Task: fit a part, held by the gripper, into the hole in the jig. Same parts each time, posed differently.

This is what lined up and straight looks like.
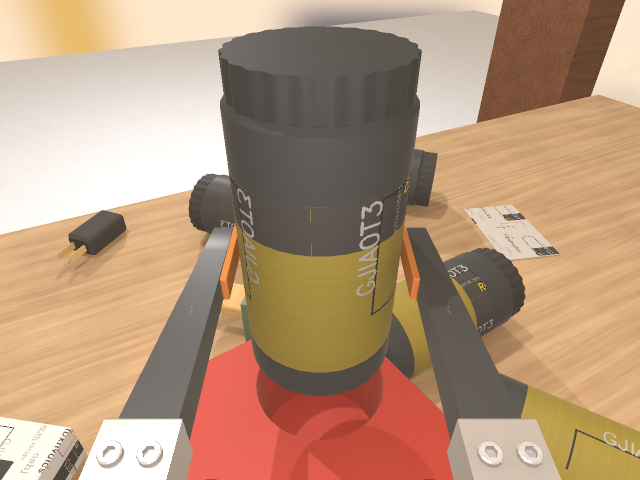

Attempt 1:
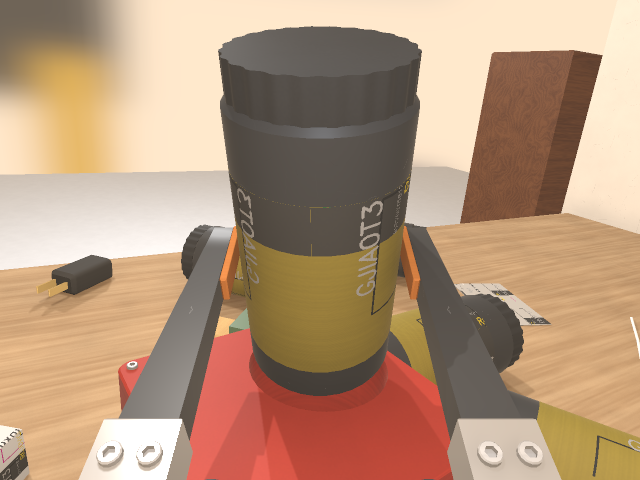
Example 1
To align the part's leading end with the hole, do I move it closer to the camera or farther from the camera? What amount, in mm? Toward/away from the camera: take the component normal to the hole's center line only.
4.1 mm closer
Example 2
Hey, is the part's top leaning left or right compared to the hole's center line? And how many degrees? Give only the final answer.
3° left
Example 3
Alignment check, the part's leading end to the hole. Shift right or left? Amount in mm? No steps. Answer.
0.4 mm right
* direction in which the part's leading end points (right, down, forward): [0.00, 0.80, 0.59]

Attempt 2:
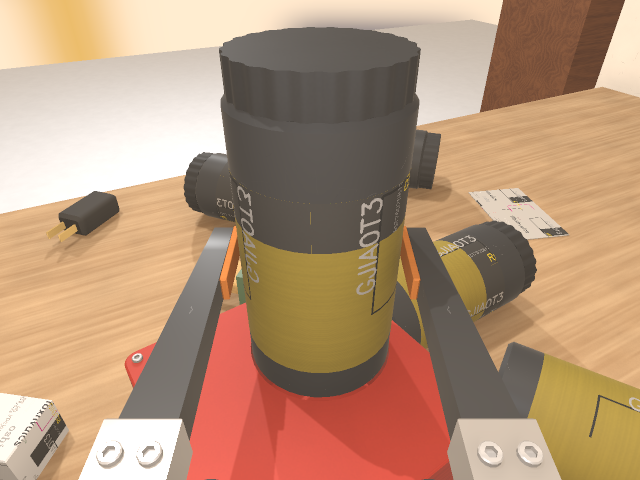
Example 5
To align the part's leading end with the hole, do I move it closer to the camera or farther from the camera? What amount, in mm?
0.7 mm farther
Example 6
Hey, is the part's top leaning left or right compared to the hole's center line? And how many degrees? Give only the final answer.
0°
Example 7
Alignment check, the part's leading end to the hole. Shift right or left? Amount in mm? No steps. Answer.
0.0 mm
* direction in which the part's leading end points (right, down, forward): [0.00, 0.82, 0.58]

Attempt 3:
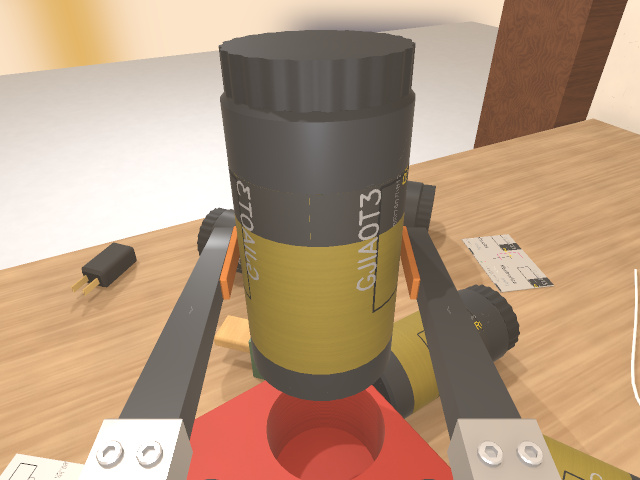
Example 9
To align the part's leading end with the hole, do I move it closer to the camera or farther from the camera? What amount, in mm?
1.5 mm farther
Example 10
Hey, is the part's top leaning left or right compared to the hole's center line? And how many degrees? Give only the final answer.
1° left
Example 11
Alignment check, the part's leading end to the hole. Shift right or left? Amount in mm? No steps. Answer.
2.0 mm right
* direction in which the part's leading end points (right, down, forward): [0.01, 0.85, 0.53]

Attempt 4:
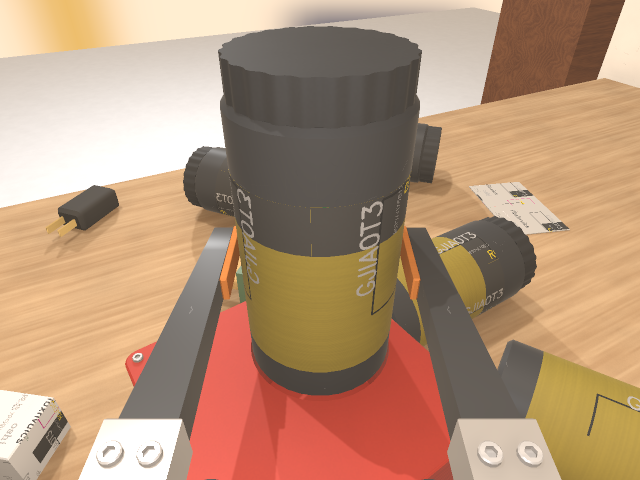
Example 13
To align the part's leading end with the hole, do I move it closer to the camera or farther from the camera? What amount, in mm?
0.1 mm closer
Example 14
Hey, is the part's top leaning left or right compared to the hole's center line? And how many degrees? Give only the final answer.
0°
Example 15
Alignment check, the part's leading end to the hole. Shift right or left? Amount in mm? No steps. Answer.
0.0 mm
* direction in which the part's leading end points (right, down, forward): [0.00, 0.80, 0.60]

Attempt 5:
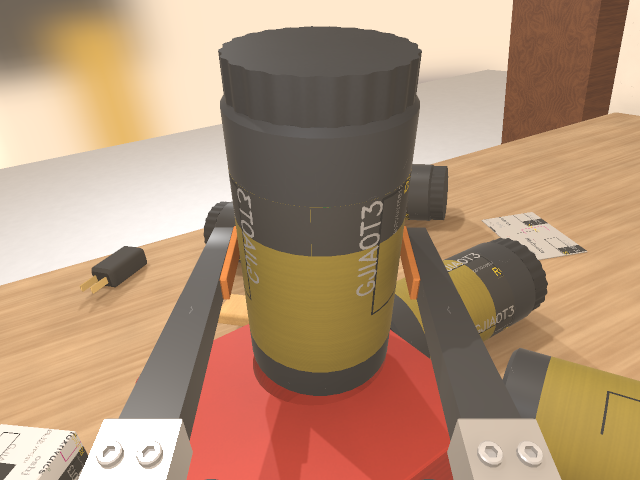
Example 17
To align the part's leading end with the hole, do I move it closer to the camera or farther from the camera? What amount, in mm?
2.3 mm farther
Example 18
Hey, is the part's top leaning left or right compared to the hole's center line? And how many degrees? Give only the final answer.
5° right
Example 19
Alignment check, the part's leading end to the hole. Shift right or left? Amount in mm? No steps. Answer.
1.1 mm left
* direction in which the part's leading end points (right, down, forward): [0.00, 0.80, 0.59]

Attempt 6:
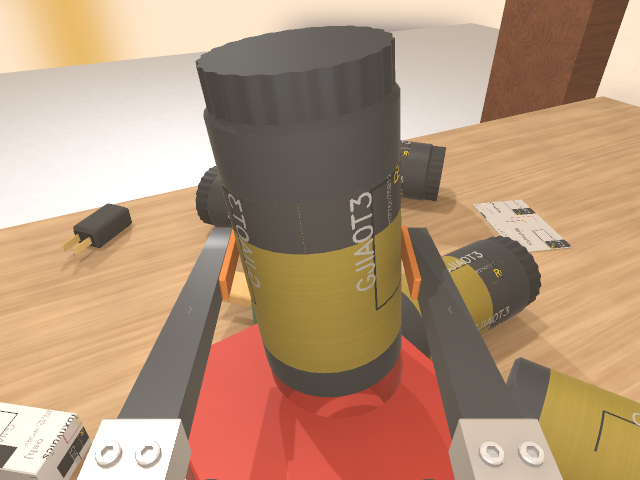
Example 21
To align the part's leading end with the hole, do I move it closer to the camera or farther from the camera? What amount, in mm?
2.8 mm farther
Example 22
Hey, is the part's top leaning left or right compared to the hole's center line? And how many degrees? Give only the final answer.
6° left
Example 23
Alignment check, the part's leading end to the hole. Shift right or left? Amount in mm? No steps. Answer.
1.7 mm right
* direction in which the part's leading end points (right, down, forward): [0.11, 0.82, 0.57]
